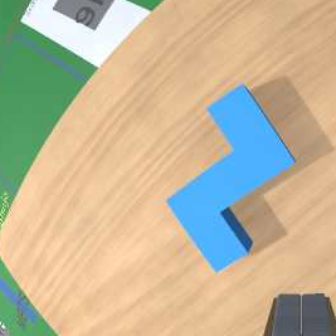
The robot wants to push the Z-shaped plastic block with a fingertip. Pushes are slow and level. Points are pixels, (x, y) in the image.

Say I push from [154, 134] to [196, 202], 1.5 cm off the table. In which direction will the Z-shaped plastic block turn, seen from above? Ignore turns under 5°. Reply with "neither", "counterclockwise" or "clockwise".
counterclockwise
